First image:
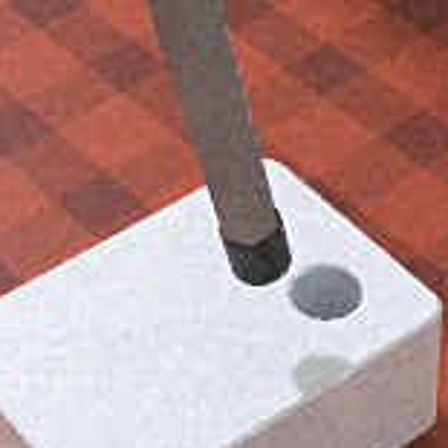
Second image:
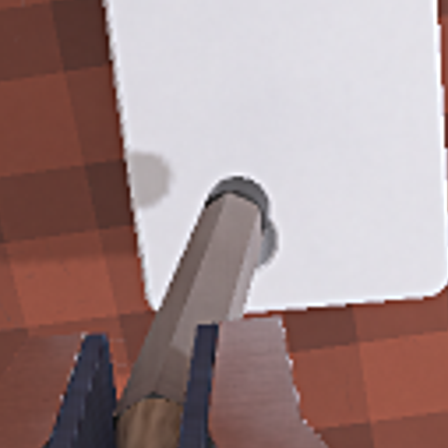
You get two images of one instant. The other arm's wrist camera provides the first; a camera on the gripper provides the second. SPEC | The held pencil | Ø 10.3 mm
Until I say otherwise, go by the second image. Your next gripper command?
Swing the held pencil's rear end 4 degrees to the right and 10 degrees away from the viewer, pivoting on its leading end. Shift the held pencil 12.1 mm away from the viewer. Then push it straight in.
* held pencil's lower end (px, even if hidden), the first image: (262, 264)
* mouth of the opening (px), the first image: (326, 290)
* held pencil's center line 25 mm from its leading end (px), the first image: (232, 164)
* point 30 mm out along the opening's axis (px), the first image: (321, 157)
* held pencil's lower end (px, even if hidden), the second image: (238, 206)
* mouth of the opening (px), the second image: (238, 240)
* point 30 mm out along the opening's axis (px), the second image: (234, 324)
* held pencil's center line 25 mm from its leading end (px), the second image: (224, 248)
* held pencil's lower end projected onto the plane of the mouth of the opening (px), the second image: (239, 175)
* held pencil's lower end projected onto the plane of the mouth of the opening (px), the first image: (266, 318)
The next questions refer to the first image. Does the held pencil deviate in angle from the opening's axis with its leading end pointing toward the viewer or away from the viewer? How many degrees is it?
8 degrees away
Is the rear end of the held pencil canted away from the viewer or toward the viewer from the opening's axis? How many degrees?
8 degrees toward
